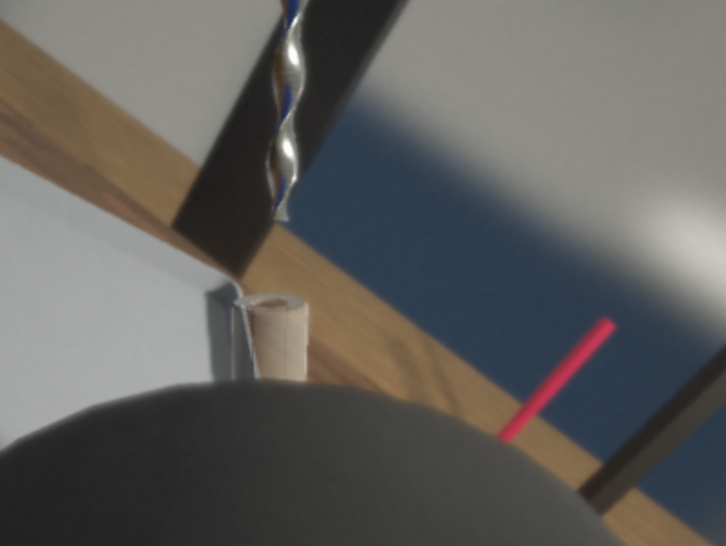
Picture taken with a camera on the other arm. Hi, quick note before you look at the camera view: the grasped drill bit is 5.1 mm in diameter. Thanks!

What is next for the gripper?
Swing the grasped drill bit's rear end 4° left and 6° towards the camera, pivoting on its leading end. Shift the grasped drill bit 1 mm left and 8 mm towards the camera. Then push it straight in.
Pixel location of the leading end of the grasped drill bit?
(278, 220)
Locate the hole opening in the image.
(269, 302)
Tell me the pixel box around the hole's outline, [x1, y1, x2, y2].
[252, 298, 287, 307]
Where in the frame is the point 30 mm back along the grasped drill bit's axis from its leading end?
(293, 11)
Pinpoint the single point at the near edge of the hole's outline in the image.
(269, 307)
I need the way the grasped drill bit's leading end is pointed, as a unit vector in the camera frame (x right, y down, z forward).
[-0.07, 0.95, 0.30]
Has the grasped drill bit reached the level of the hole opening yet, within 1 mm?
No
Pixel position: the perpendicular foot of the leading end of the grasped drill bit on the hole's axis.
(270, 227)
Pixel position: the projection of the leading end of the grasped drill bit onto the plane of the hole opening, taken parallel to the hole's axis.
(277, 290)
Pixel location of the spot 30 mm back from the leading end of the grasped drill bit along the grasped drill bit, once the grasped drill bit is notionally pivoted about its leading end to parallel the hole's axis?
(281, 6)
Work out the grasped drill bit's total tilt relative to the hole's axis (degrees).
7°
